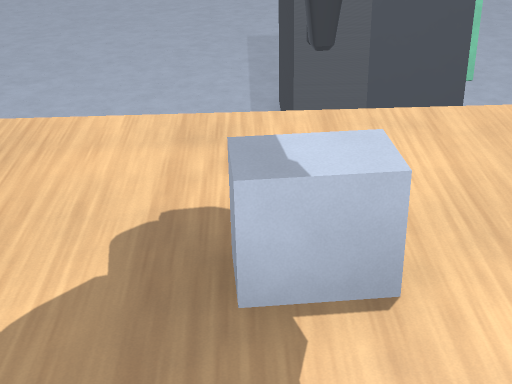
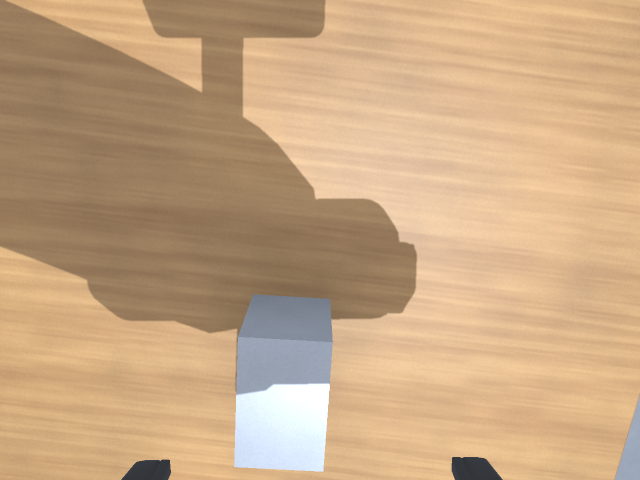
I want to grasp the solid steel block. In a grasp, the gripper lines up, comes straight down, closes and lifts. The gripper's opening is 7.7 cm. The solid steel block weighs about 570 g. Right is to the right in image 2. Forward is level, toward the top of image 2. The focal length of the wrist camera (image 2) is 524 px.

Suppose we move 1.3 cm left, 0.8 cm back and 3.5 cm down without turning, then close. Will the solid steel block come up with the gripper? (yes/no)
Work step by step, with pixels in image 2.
Open fingertips: (163, 418) and (387, 416)
Their height above the table: 5.0 cm
Way in: clear.
Between the pads: nothing. They close 0.6 cm short of it.
Answer: no

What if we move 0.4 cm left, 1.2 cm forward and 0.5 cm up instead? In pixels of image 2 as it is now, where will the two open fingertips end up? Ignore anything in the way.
(147, 439) and (444, 436)

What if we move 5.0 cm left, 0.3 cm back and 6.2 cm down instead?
(86, 369) and (283, 368)

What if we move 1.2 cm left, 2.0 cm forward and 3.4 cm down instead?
(159, 344) and (393, 342)
